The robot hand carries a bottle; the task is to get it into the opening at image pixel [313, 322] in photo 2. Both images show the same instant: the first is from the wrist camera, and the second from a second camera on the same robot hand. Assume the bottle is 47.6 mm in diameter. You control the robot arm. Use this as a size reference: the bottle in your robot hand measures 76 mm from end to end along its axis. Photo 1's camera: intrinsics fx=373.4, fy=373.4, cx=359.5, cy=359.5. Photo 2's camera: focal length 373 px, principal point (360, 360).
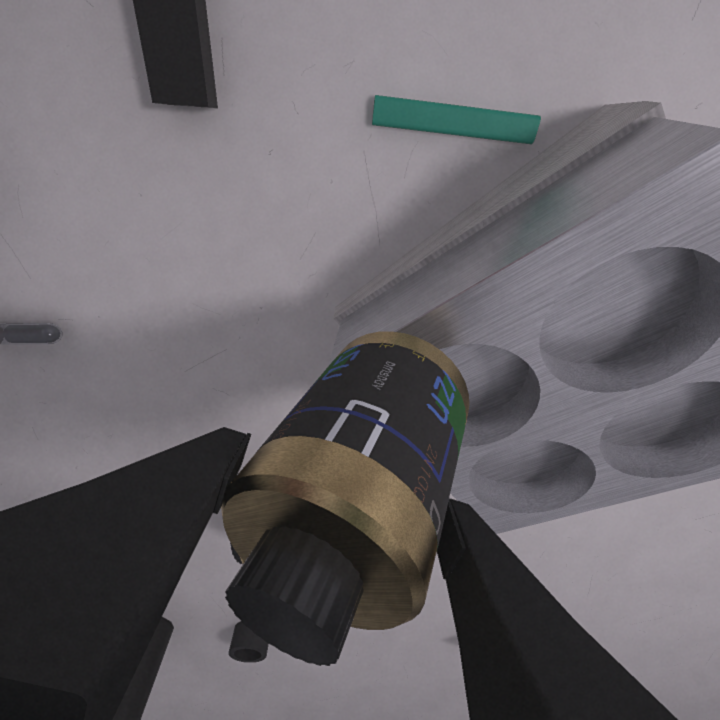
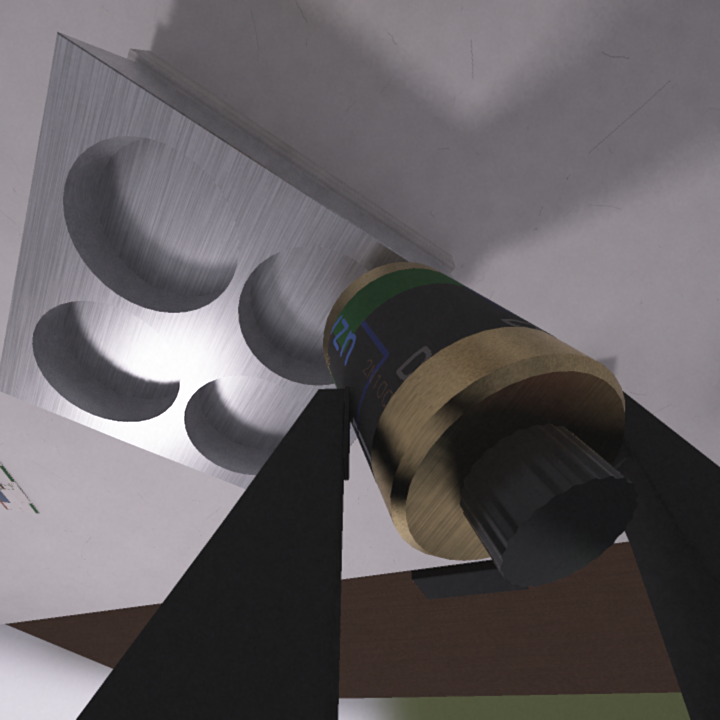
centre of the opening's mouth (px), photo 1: (465, 400)
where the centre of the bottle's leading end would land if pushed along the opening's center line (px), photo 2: (392, 324)

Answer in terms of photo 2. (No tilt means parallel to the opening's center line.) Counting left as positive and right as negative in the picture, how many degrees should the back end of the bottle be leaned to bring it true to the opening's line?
16°

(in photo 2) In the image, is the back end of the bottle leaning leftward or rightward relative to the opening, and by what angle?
Rightward, 16°
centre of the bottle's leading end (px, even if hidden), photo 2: (394, 334)
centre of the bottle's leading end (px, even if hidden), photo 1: (398, 391)
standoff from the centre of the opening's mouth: 8.1 mm
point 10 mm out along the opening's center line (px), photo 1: (468, 420)
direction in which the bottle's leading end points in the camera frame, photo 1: [0.37, -0.50, 0.78]

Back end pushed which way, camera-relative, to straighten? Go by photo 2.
Away from the camera.
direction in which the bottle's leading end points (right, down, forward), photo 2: [-0.27, -0.46, 0.85]
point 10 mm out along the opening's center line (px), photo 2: (310, 335)
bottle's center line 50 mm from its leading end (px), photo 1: (338, 511)
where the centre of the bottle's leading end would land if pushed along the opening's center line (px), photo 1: (399, 376)
